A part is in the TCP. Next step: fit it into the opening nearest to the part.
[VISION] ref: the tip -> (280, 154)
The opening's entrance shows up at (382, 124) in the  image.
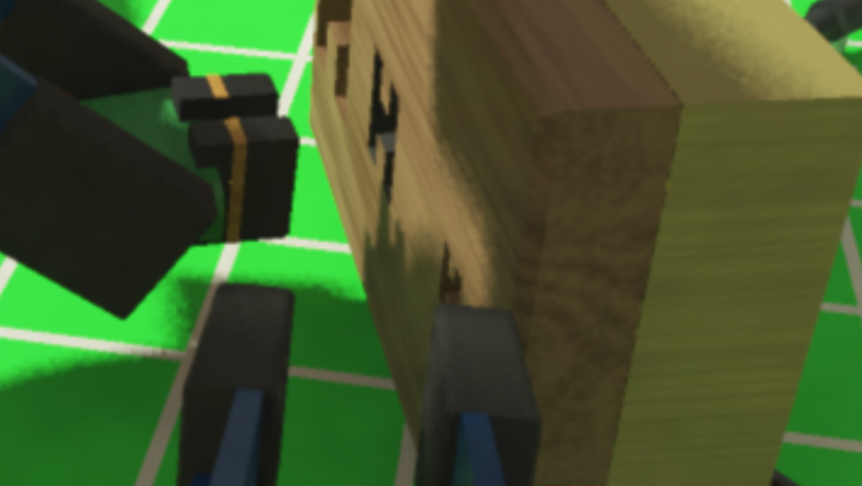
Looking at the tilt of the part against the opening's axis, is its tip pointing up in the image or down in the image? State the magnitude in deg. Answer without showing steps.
Up, 2 deg
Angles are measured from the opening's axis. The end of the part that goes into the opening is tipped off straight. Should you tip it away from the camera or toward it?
toward
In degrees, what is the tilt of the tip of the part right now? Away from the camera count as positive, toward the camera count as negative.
+7°
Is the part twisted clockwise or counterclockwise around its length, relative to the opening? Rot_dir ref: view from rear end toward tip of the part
Clockwise
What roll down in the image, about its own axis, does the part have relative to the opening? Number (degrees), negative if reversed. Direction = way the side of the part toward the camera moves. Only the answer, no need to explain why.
+5
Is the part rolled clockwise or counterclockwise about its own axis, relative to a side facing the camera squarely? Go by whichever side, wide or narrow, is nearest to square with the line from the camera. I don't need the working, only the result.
Clockwise
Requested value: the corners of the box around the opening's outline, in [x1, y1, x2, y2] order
[367, 49, 399, 200]
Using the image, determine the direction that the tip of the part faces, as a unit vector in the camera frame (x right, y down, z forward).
[0.96, -0.09, 0.25]
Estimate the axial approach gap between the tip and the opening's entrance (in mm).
17.7 mm
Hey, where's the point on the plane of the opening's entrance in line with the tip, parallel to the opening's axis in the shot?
(387, 149)
